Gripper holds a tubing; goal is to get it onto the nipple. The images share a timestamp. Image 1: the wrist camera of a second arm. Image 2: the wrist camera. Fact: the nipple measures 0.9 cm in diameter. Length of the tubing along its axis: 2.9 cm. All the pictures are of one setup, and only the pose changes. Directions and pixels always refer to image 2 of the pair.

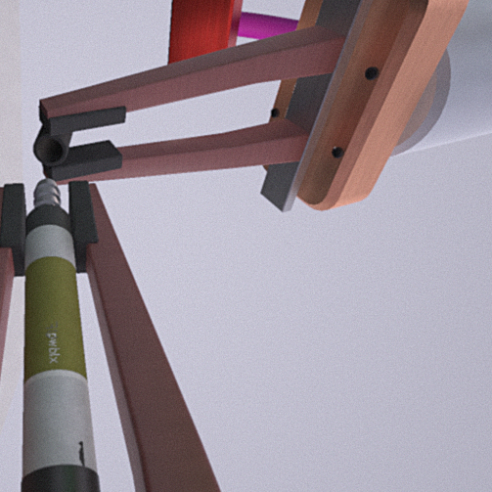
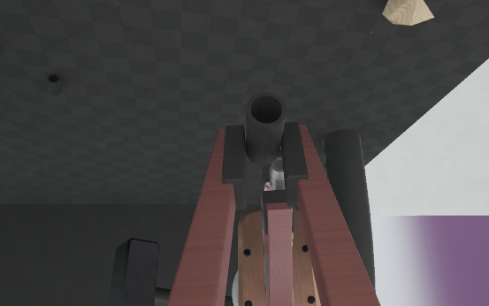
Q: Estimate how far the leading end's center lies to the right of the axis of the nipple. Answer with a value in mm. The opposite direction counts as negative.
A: -6.5

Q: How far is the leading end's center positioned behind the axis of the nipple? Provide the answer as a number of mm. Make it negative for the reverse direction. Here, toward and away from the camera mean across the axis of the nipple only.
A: -1.9

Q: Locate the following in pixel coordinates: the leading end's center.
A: [262, 150]

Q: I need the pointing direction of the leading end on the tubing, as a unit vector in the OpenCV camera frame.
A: [-0.09, 0.41, 0.91]

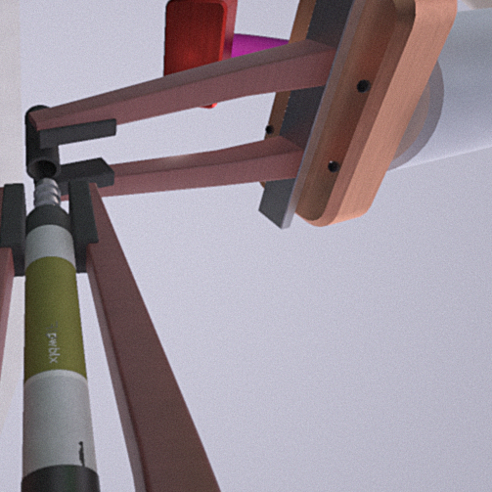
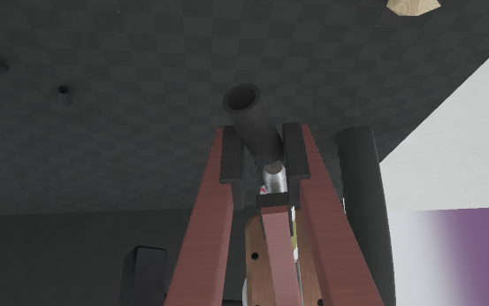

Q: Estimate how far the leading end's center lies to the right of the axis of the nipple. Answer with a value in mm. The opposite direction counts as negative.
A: -1.0

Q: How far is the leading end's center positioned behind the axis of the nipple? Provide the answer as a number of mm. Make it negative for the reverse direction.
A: +0.9

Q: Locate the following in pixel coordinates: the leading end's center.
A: [268, 151]

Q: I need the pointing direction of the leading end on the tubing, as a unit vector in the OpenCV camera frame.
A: [0.26, 0.55, 0.79]

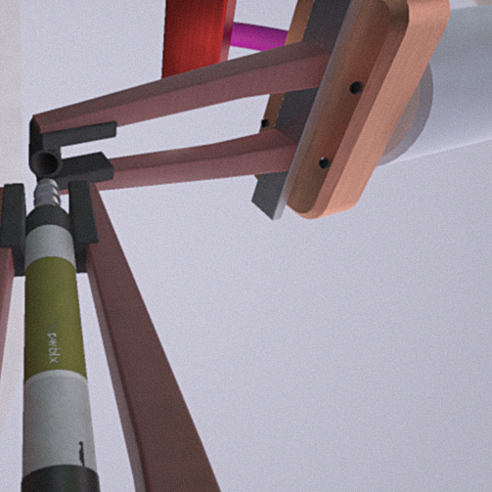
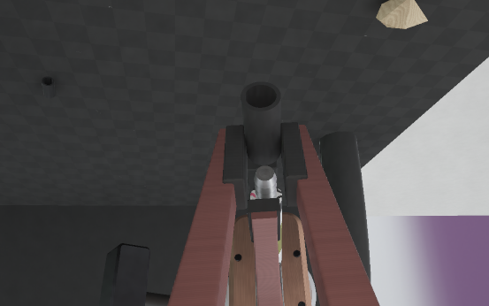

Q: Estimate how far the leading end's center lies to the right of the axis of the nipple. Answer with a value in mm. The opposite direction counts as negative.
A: 0.0

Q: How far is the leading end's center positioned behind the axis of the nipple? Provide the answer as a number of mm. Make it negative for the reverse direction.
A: 0.0

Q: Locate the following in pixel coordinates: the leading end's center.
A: [263, 151]

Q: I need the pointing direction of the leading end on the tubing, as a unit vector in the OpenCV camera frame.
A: [-0.01, 0.57, 0.82]
